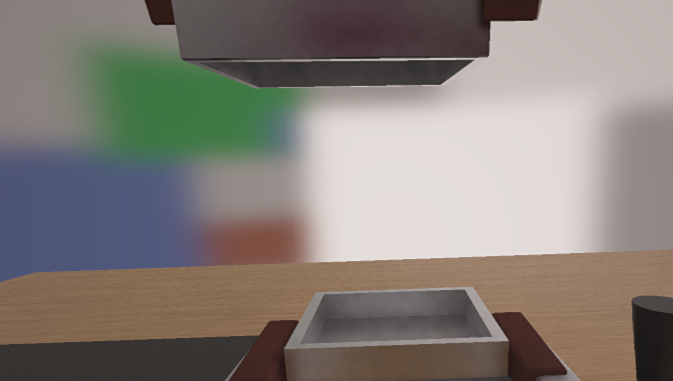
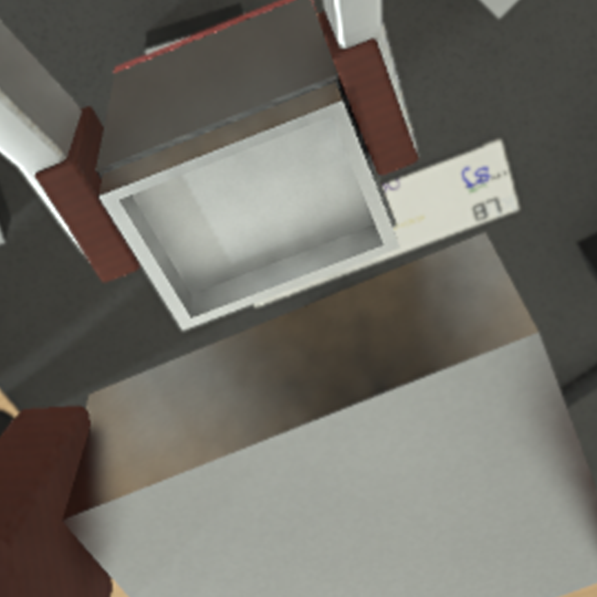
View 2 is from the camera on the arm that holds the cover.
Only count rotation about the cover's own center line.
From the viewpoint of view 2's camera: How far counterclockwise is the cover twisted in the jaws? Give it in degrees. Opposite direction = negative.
19

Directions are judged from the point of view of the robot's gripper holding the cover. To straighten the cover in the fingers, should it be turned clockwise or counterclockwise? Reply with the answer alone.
clockwise
